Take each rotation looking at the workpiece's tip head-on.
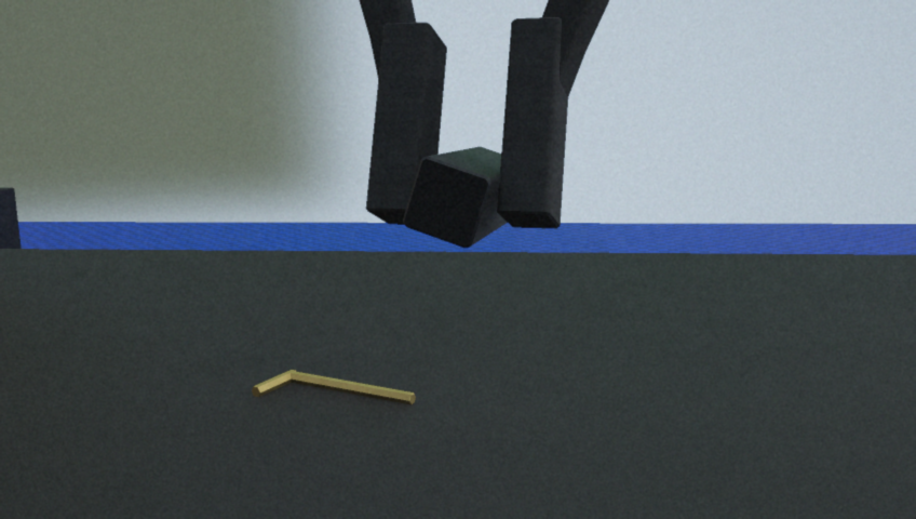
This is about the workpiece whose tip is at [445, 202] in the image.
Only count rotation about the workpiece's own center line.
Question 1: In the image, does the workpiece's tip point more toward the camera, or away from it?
Toward
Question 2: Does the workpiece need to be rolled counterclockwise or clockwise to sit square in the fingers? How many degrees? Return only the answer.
18 deg counterclockwise
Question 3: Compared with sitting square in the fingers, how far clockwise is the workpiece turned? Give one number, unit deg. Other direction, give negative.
+18
